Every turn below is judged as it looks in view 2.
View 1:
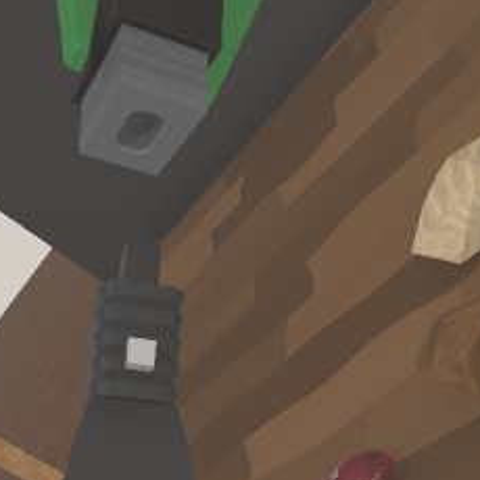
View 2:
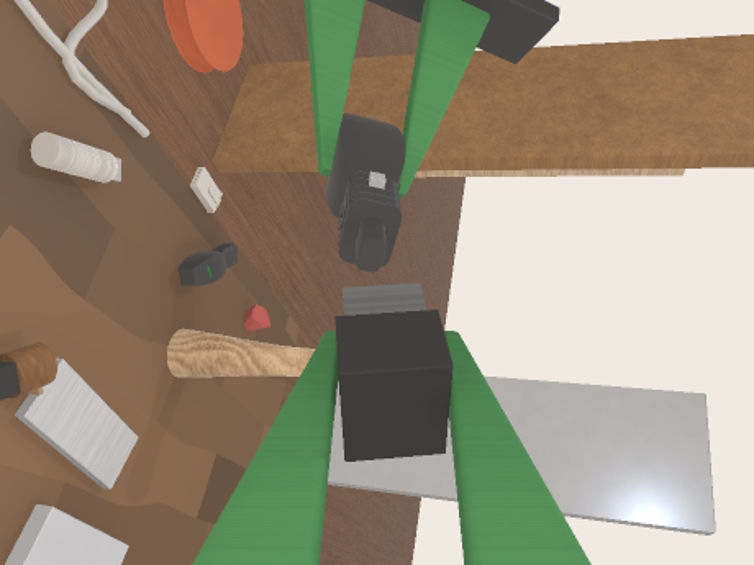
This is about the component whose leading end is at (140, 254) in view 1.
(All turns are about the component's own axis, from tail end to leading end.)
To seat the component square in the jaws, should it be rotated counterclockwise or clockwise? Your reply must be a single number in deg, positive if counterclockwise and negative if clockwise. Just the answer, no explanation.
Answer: -7.6
